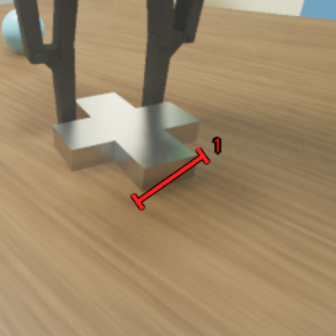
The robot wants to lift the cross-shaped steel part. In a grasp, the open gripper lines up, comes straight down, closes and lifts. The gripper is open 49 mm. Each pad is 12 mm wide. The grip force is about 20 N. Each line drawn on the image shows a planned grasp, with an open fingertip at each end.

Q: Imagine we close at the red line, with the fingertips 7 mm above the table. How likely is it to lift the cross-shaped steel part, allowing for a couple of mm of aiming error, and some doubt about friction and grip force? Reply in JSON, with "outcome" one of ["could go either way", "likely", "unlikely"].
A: {"outcome": "unlikely"}
